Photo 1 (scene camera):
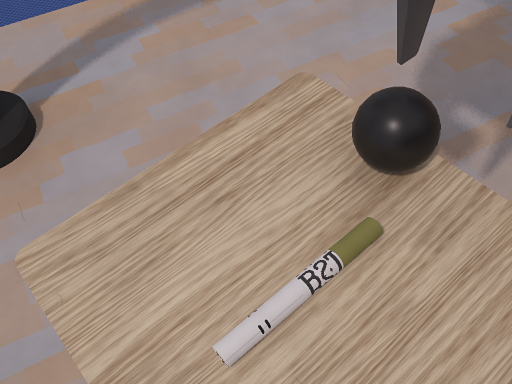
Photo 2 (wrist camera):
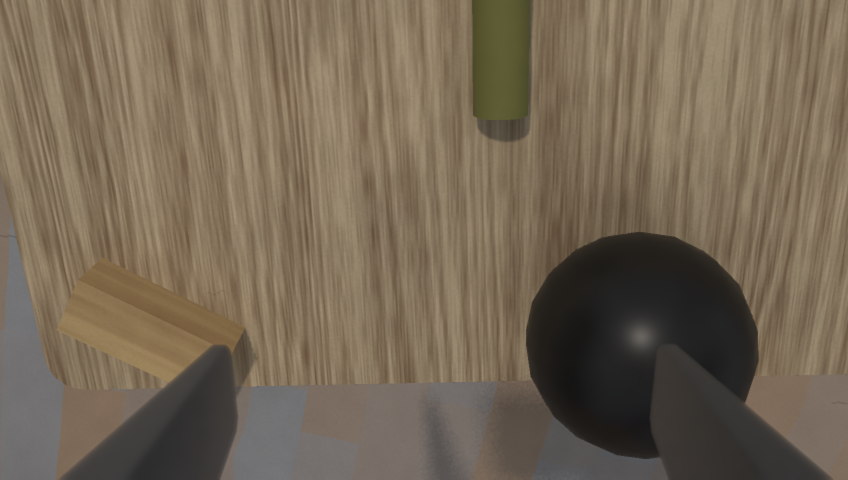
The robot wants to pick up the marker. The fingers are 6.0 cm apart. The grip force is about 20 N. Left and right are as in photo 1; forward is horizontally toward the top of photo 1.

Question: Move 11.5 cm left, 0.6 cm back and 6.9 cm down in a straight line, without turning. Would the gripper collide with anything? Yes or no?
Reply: No
